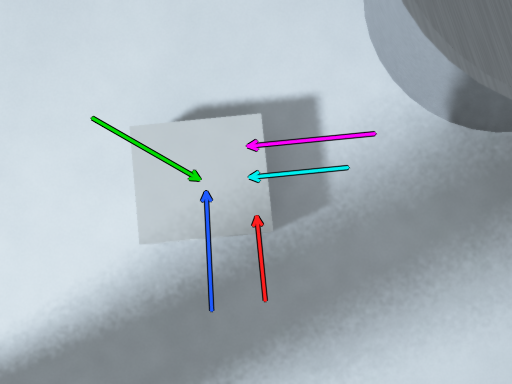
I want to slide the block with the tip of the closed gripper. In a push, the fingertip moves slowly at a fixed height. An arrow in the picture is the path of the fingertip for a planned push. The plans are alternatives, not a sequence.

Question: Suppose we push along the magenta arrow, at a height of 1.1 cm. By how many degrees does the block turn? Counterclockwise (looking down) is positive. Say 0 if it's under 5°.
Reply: 15

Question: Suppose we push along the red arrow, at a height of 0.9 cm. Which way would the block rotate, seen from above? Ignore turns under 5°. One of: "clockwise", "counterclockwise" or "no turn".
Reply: counterclockwise
